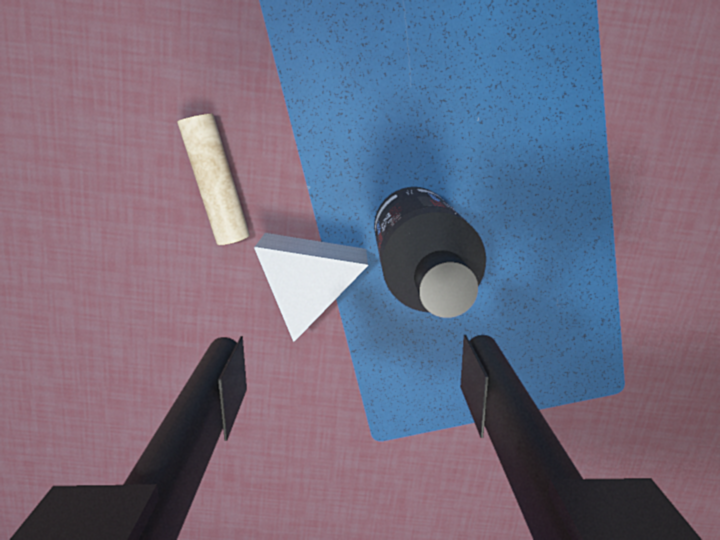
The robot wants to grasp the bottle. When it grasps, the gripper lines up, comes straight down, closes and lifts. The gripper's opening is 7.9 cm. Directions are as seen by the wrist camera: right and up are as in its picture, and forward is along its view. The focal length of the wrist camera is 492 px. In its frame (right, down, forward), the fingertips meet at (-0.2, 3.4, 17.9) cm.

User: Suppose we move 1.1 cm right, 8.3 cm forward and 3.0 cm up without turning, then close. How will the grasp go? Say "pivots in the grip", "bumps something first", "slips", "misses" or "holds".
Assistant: bumps something first

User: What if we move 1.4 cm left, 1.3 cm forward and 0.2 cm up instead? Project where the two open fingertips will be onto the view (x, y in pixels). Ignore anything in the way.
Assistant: (218, 352) and (420, 350)

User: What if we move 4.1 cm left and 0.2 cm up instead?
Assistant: (131, 357) and (348, 355)
